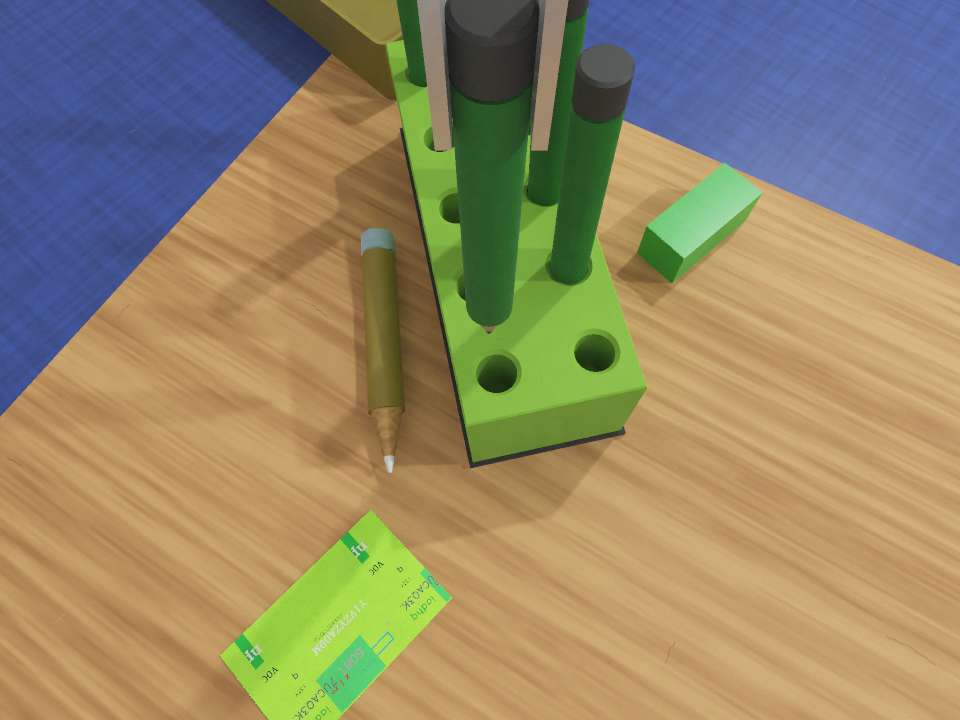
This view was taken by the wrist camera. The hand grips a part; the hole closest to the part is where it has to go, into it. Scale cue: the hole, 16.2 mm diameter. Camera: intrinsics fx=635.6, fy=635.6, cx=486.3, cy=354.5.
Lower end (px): (489,331)

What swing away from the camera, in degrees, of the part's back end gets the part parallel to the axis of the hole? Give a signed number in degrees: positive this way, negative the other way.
2

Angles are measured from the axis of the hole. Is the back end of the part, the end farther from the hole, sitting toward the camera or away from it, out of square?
Toward the camera
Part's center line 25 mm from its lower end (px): (489,303)
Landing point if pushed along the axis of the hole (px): (490,350)
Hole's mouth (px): (496,372)

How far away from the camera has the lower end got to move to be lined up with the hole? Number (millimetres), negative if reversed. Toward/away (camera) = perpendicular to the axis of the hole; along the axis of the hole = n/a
-9.3

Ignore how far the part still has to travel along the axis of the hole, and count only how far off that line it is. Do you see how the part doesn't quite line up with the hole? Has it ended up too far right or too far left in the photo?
It's ended up too far left.

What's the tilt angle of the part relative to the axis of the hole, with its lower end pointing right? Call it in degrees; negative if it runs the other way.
-1

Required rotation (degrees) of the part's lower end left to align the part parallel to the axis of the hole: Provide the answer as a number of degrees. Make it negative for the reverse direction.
-1
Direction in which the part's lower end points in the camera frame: [0.00, 0.34, 0.94]
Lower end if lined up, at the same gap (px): (495,354)
